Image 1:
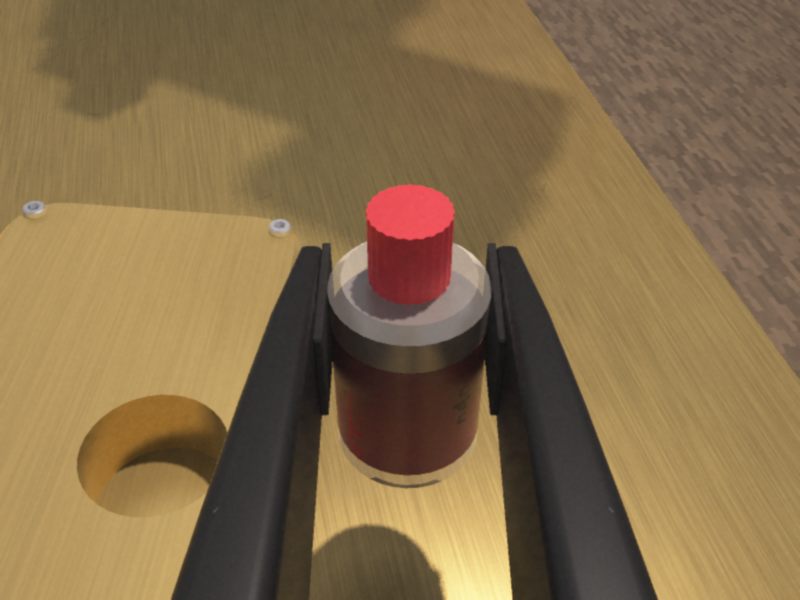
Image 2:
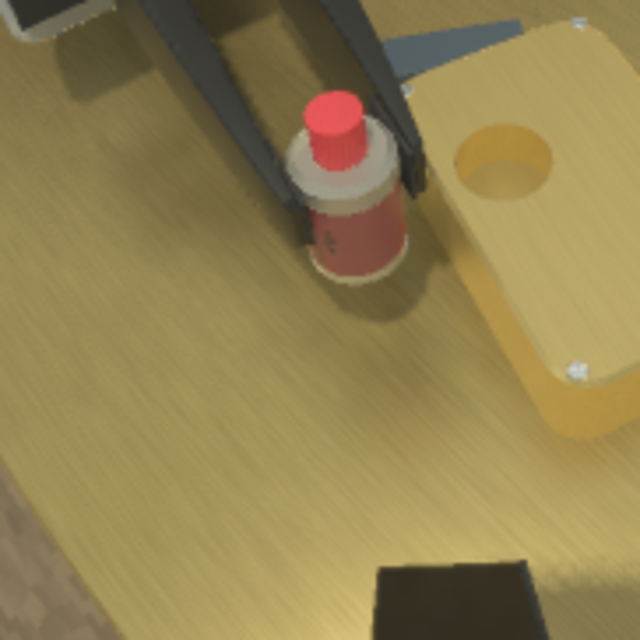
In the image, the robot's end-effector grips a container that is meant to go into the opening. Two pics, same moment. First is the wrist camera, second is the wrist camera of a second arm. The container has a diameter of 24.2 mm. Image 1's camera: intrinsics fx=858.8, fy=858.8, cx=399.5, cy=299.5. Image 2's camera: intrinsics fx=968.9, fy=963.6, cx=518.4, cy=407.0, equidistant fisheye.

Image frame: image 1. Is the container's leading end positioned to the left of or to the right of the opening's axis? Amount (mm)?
right, 43.9 mm

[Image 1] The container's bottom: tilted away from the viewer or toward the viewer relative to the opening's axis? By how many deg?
toward, 0.7 deg

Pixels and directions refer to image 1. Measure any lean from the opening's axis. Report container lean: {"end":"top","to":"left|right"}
{"end":"top","to":"left"}
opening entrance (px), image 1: (154, 452)
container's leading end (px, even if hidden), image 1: (407, 436)
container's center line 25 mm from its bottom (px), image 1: (408, 339)
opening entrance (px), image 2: (503, 161)
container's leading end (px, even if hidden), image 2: (359, 247)
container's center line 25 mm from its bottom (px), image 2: (347, 186)
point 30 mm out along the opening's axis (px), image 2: (499, 85)
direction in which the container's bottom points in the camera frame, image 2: [-0.03, 0.40, 0.91]
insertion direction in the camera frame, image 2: [0.02, 0.38, 0.92]
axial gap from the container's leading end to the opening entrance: 0.7 mm
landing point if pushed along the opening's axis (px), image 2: (359, 248)
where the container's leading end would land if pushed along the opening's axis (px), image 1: (407, 439)
